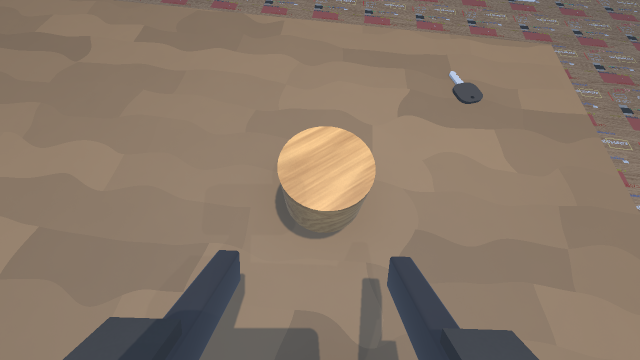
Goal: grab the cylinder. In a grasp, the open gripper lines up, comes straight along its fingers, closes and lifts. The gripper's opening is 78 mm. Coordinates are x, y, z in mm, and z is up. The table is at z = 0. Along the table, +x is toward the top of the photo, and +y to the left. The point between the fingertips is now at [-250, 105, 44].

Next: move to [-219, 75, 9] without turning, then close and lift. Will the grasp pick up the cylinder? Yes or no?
No

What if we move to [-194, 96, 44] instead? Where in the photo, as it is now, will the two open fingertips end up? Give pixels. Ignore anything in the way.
[268, 173] and [389, 178]

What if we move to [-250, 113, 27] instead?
[235, 268] and [366, 273]
